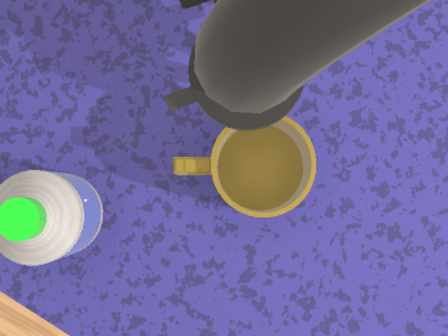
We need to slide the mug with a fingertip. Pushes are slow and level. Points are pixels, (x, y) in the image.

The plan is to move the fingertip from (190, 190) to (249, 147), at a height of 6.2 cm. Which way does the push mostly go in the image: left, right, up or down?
right

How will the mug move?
It slides, and turns clockwise by about 20° (seen from above).
